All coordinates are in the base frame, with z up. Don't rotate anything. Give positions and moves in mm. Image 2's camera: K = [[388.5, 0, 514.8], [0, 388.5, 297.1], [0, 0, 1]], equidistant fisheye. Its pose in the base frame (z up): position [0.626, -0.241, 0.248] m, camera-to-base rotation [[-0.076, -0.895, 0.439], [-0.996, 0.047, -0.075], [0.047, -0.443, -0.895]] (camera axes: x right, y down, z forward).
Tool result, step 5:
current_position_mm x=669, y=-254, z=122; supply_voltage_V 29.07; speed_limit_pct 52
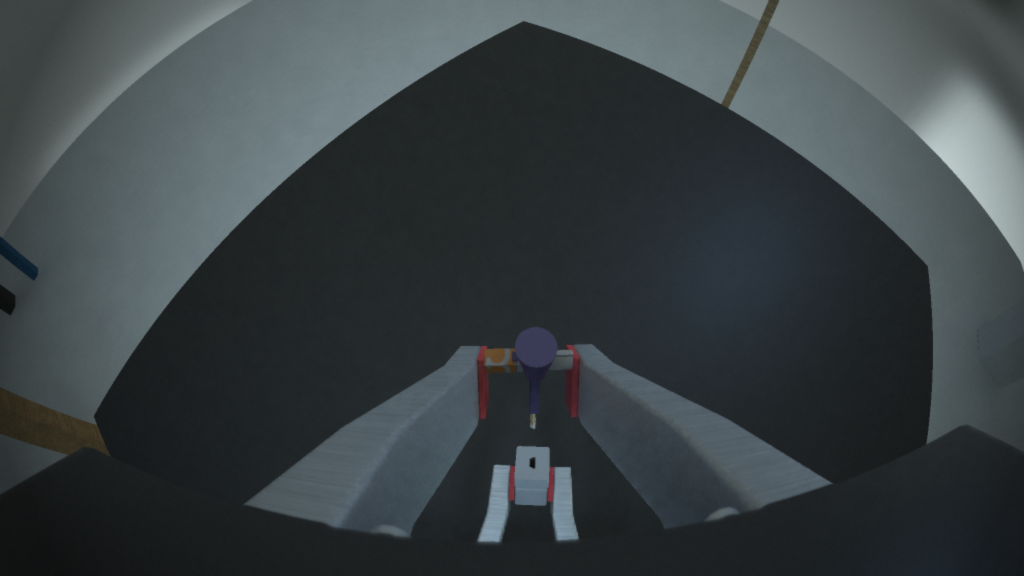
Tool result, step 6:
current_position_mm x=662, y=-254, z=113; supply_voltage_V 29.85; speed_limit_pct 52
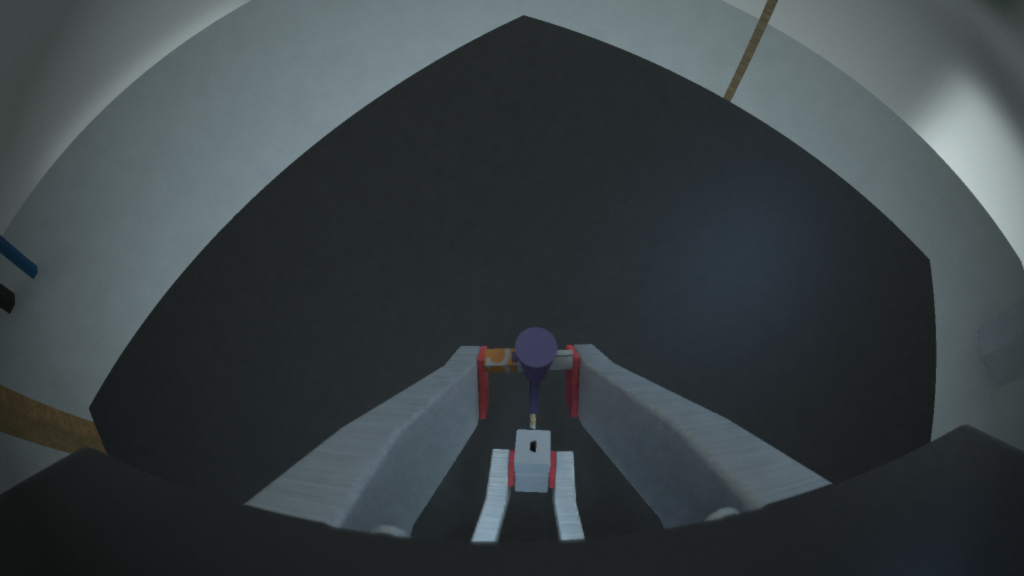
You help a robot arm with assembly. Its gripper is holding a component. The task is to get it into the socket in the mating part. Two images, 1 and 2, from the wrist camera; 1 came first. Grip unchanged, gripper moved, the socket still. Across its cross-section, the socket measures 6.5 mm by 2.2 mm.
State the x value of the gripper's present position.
662 mm

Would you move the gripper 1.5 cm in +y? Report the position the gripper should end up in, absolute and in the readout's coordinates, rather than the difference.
x=662, y=-239, z=113

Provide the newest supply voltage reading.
29.85 V

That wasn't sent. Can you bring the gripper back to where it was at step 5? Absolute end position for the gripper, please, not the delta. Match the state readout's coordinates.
x=669, y=-254, z=122
